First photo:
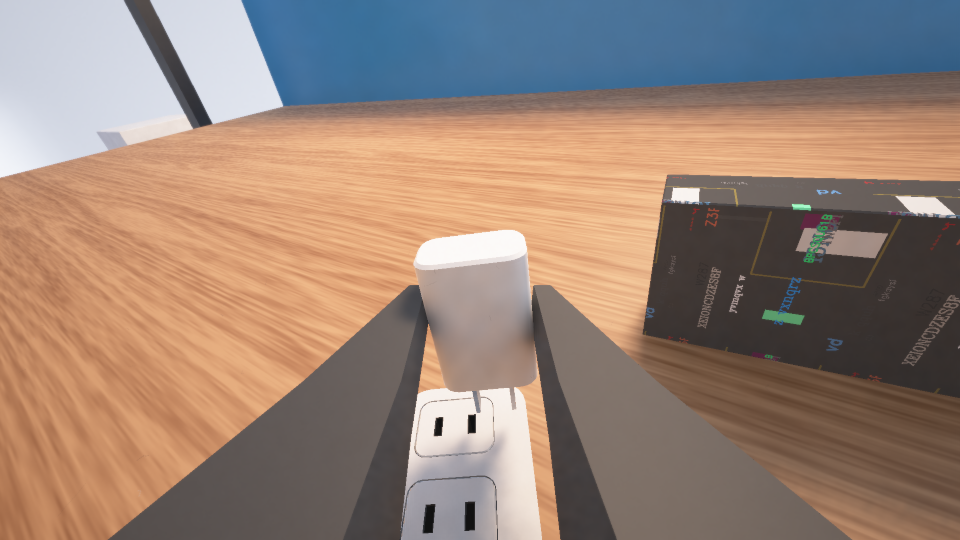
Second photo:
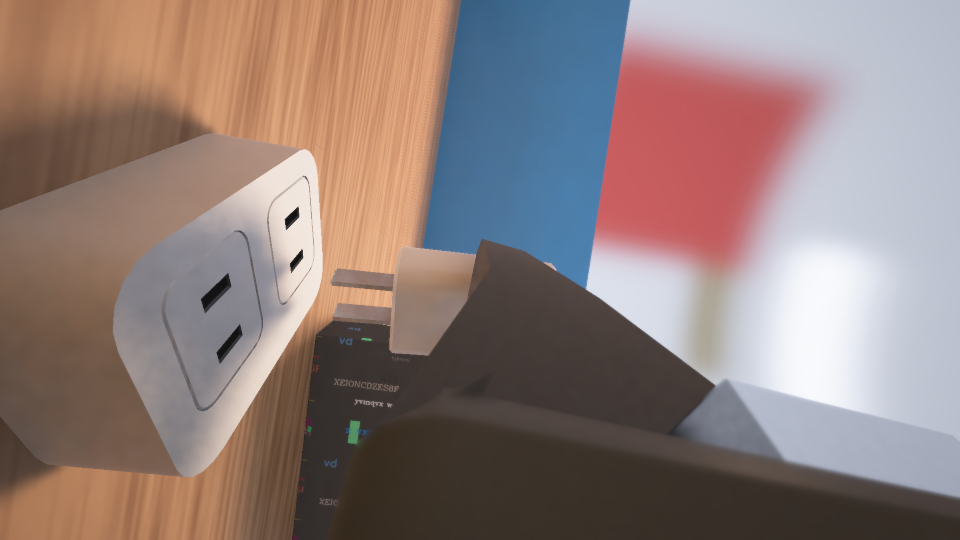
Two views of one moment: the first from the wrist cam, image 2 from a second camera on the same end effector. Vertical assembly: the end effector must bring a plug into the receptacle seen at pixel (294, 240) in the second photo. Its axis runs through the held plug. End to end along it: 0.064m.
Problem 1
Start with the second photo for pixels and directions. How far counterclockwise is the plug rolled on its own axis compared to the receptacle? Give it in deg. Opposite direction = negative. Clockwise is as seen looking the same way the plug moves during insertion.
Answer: 0
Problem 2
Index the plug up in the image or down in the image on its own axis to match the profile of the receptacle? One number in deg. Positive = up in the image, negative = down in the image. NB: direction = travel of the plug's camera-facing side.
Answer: 0
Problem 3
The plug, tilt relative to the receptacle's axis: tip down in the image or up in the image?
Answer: down
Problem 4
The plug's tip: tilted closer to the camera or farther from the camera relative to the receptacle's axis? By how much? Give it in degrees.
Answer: 3° closer
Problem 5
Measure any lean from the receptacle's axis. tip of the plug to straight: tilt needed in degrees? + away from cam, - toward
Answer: +3°
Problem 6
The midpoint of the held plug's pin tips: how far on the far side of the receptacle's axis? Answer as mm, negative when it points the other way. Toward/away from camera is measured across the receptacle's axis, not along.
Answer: 10.3
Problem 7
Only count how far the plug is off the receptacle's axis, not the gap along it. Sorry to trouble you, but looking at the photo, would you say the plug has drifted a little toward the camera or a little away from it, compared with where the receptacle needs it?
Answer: away
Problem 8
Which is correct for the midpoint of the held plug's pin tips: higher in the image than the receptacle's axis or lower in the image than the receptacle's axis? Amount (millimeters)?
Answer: 13.2 mm lower
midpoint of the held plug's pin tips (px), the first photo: (496, 404)
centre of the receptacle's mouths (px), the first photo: (455, 425)
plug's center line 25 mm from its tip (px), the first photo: (487, 352)
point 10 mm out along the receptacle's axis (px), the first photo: (450, 408)
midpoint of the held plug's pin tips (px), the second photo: (333, 294)
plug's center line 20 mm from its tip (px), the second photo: (404, 301)
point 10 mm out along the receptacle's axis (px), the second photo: (334, 246)
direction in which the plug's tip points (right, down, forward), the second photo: [-0.98, -0.11, -0.16]
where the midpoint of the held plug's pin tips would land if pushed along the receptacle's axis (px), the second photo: (300, 289)
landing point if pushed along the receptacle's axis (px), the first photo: (499, 420)
